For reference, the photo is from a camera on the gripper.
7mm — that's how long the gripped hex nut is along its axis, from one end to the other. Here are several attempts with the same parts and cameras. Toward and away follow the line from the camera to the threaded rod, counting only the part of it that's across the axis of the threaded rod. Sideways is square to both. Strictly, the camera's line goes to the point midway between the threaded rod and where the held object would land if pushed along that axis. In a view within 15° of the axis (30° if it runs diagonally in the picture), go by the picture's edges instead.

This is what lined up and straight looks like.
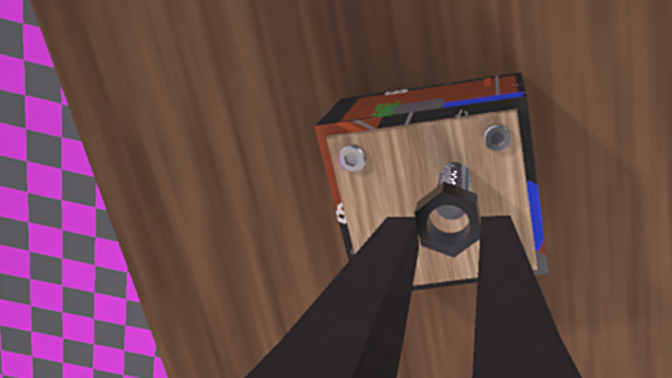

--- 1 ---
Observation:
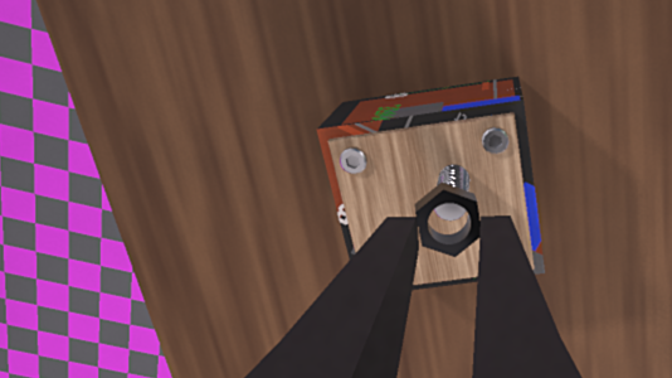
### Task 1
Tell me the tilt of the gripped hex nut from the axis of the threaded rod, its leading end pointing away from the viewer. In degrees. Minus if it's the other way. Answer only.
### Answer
5
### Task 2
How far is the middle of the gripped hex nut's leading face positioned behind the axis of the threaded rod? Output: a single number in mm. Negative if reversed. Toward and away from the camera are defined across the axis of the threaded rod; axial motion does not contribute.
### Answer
-1.3
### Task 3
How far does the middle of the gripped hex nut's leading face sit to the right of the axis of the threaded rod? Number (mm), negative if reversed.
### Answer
-0.3

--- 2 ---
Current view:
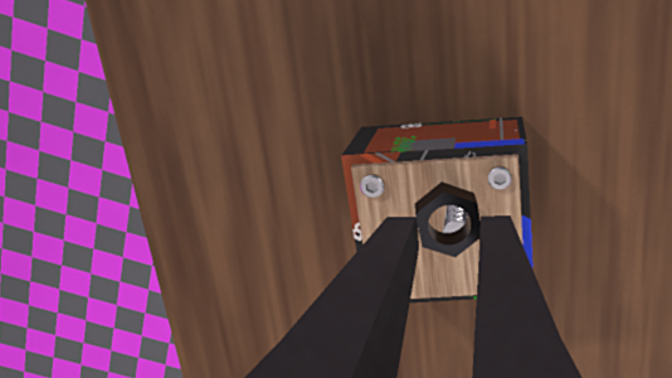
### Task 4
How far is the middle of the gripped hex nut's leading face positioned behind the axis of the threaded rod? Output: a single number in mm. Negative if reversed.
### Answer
-15.8
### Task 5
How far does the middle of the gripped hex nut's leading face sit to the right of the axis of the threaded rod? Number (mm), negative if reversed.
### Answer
-3.0

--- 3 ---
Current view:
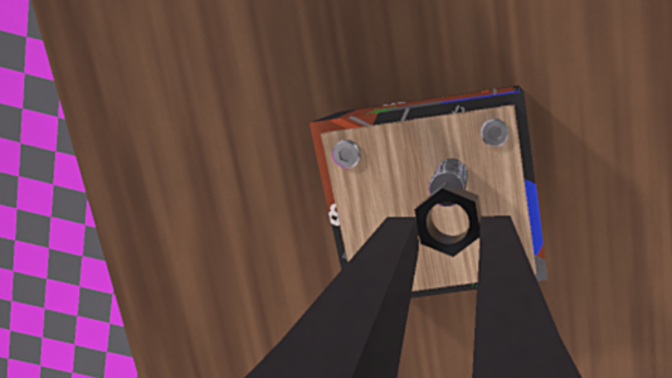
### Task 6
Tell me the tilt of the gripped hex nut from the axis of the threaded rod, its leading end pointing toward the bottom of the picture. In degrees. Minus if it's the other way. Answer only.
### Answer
0
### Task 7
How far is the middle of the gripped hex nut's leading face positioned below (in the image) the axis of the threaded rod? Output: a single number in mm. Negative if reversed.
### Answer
5.3
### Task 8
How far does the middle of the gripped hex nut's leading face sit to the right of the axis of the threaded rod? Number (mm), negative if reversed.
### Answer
1.1

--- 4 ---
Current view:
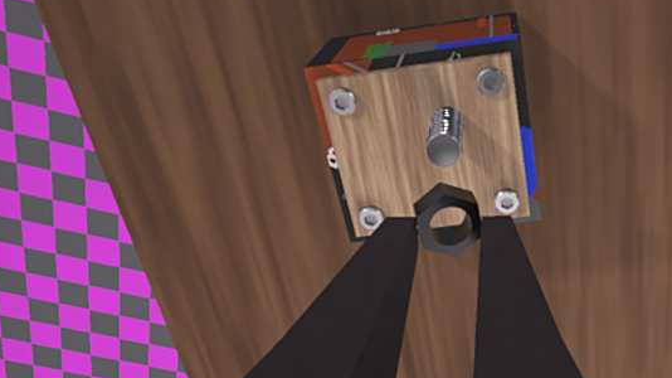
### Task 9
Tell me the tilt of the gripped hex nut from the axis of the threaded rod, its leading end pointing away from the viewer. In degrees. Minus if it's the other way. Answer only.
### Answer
2
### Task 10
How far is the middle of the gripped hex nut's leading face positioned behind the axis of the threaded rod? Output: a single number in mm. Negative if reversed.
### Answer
9.7
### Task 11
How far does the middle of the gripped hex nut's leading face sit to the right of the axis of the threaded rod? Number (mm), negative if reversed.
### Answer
2.4

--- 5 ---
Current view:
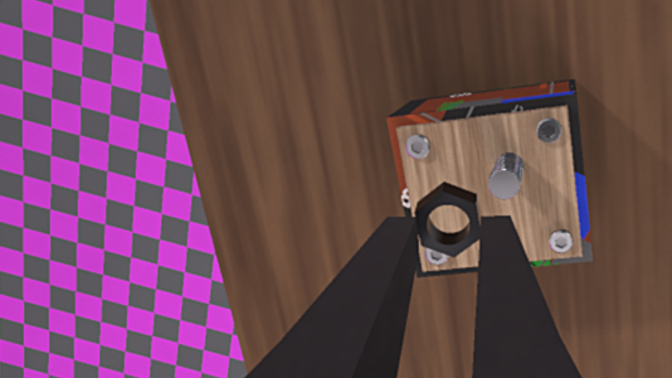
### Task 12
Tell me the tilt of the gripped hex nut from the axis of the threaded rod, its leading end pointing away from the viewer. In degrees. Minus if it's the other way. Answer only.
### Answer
-1
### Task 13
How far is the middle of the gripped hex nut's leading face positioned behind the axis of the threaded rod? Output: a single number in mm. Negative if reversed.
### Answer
3.6
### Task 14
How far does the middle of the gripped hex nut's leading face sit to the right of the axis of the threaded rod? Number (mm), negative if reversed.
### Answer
-8.9

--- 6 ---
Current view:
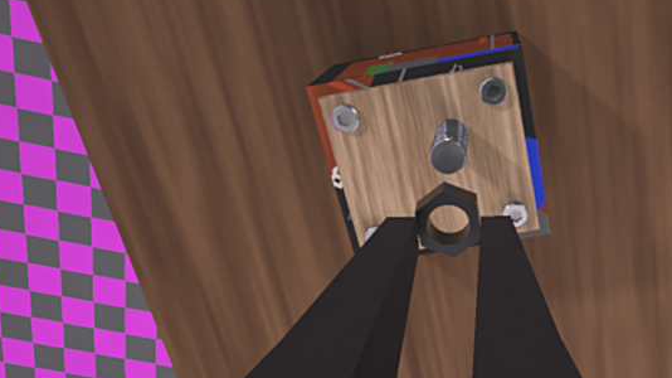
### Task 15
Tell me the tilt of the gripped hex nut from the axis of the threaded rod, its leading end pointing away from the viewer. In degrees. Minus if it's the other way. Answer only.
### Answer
0
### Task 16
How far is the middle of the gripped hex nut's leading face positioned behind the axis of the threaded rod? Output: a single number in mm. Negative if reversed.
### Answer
10.4
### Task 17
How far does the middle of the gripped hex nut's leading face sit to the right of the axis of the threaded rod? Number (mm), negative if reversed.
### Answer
2.4

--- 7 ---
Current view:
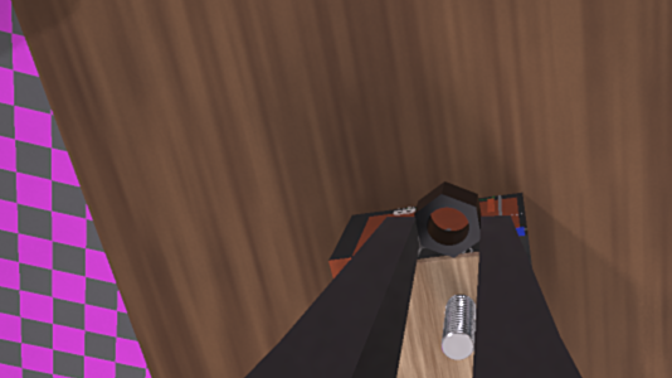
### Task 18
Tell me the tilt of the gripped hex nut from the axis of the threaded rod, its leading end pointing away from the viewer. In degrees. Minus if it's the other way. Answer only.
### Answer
-5
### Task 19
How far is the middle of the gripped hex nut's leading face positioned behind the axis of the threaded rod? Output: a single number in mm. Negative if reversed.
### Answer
-34.5
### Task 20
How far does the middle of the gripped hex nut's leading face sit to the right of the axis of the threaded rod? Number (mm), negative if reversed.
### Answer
-4.6
